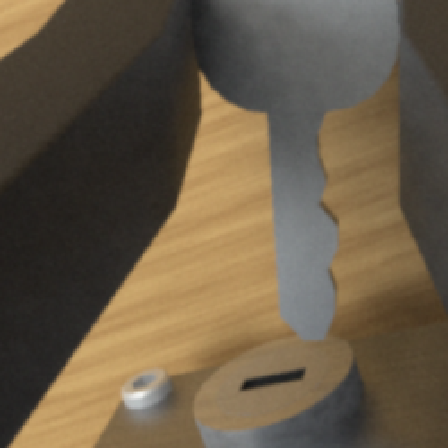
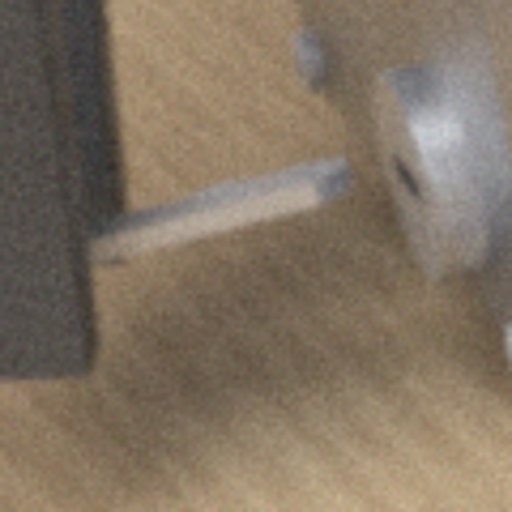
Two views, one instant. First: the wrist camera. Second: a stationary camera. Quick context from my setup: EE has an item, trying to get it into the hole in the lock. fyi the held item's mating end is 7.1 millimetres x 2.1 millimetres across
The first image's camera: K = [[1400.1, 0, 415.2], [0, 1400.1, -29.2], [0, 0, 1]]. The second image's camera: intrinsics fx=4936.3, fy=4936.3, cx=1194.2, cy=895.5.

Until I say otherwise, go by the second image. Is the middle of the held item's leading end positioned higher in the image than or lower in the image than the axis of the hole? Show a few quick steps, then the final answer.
Leading end at (349, 172), hole at (407, 178)
Gap along the axis ≈ 3.7 mm
Pushed straight in, it lands at (390, 161)
Its miss has a component of 20.8 px toward the top of the picture
Scale that way ≈ 11.6 px/mm
Offset = 20.8 / 11.6 = 1.8 mm
=> higher

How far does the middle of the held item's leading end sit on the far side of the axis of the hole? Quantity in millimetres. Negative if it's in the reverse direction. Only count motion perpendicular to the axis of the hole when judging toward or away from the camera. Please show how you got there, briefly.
The second image: leading end at (349, 172), hole at (407, 178)
The first image: leading end at (314, 336), hole at (273, 379)
Let g be the gap along the axis, d the offset away from the second image's camera, and s the offset downward in the second image
s ≈ -1.8 mm
In the second image it looks 4.7 mm out along the axis: 0.98 g + 0.18 d = 4.7
In the first image it looks 5.8 mm across the axis (right is positive): 1.0 d - 0.02 s = 5.8
Solving: g = 3.7 mm, d = 5.8 mm
=> 5.8

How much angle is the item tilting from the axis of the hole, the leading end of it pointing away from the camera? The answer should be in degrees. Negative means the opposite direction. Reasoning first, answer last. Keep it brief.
If it were straight, the item would be seen about 80° from end-on
It's seen about 95° from end-on
Its back end leans 95 - 80 = 15° further from the camera, so its leading end points nearer to the camera
=> -15

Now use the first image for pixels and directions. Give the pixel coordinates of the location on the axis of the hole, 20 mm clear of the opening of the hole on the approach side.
(215, 218)

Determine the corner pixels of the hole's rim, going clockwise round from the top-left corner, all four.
(244, 379), (307, 367), (302, 379), (239, 391)

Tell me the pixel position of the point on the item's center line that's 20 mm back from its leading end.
(304, 160)

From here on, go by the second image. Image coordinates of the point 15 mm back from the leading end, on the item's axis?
(183, 216)

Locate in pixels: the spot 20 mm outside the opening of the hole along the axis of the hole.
(185, 238)

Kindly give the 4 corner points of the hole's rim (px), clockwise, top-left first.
(392, 150), (417, 181), (422, 207), (397, 175)

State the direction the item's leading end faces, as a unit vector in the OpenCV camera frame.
[0.96, -0.26, 0.04]

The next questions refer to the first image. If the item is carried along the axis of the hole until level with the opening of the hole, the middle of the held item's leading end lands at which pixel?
(324, 366)

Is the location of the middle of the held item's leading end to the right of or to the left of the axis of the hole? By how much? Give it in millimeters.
5.8 mm right

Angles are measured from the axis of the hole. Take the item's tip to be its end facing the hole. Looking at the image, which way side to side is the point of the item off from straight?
Left
